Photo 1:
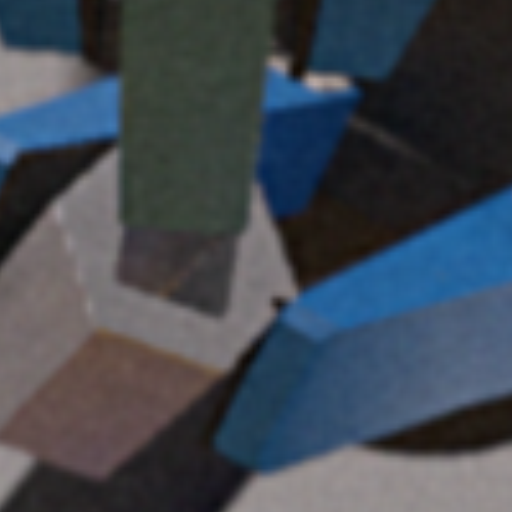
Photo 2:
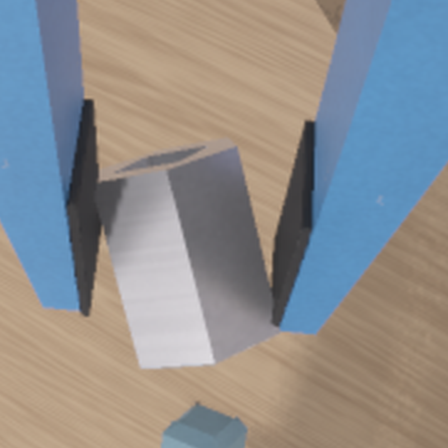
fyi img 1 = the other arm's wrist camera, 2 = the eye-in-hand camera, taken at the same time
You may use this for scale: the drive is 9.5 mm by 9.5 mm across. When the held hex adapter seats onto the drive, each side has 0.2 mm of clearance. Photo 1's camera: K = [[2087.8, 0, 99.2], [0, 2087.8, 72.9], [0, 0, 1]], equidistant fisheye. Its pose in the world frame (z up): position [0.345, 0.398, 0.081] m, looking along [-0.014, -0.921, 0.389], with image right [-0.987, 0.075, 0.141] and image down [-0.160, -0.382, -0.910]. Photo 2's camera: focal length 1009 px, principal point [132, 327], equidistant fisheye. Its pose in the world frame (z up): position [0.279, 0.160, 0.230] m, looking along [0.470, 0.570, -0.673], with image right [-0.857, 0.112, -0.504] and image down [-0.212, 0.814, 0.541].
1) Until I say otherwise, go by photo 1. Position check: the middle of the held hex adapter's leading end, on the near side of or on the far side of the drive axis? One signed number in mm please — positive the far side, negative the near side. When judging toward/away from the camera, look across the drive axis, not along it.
2.7
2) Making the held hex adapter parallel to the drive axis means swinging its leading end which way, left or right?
left
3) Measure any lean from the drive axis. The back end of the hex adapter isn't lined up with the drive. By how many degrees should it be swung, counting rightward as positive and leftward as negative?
+22°
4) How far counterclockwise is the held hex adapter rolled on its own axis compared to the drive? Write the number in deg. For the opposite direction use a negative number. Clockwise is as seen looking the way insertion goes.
6
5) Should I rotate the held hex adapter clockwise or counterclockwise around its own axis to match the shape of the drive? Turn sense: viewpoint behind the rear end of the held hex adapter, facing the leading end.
clockwise
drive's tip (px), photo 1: [185, 185]
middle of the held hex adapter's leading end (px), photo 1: [179, 249]
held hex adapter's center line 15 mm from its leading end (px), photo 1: [108, 322]
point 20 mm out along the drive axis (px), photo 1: [176, 310]
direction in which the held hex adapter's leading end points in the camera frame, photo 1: [0.37, -0.49, -0.79]
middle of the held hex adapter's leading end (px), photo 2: [207, 340]
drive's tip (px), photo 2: [206, 420]
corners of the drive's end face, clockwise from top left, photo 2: [169, 422], [197, 399], [243, 417], [216, 442]
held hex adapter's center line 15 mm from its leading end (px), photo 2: [181, 234]
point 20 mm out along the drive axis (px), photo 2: [221, 297]
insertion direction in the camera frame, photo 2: [-0.06, 0.87, 0.48]
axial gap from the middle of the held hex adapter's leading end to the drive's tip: 14.5 mm
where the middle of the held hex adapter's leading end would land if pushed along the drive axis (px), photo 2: [196, 428]
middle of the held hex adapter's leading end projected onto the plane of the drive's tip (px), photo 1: [186, 154]
